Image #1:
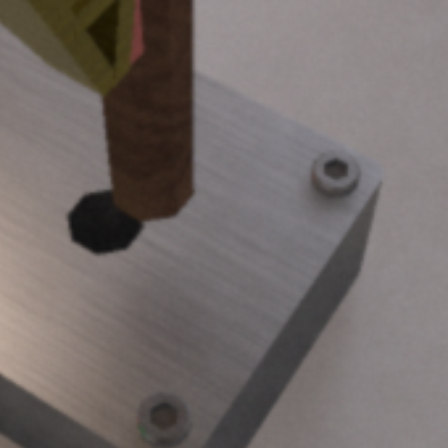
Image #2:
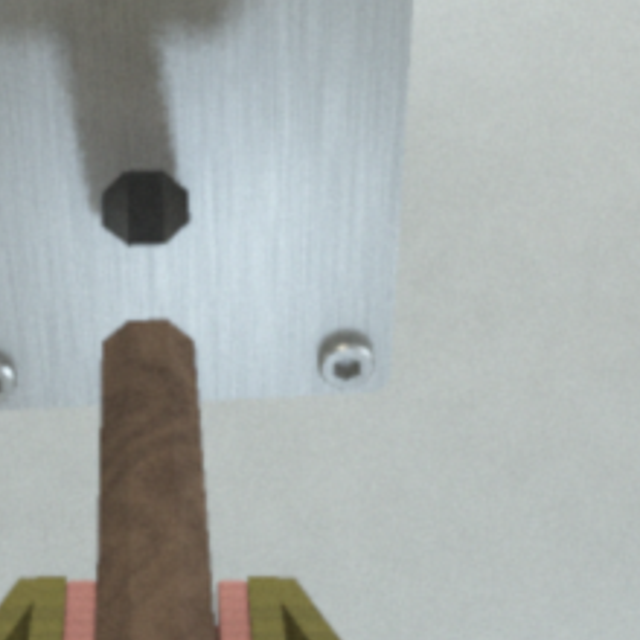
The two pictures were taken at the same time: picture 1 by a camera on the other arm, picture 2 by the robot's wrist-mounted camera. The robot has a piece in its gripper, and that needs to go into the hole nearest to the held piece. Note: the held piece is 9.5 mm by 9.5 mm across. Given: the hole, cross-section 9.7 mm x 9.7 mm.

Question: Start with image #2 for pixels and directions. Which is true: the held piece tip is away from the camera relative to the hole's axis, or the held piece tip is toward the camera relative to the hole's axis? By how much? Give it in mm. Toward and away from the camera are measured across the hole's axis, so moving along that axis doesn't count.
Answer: away, 8.1 mm
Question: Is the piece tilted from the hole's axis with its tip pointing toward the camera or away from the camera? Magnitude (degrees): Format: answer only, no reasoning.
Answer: 0°
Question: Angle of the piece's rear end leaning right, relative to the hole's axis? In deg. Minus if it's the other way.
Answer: 0
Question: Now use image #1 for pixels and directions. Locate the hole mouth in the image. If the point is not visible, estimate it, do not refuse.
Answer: (105, 221)
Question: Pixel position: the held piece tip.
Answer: (152, 189)
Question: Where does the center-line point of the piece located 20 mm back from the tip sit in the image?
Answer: (146, 84)
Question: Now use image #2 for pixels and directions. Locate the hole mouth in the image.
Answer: (144, 208)
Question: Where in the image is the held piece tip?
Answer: (148, 352)
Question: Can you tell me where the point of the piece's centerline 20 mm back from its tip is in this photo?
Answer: (151, 491)
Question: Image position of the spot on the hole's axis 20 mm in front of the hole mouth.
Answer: (147, 320)
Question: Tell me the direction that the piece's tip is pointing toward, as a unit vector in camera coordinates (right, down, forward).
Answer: [-0.02, -0.54, 0.84]
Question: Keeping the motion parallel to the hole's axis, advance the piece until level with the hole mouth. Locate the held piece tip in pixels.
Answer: (146, 270)
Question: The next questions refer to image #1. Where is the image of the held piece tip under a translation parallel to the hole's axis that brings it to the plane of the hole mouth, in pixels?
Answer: (155, 251)
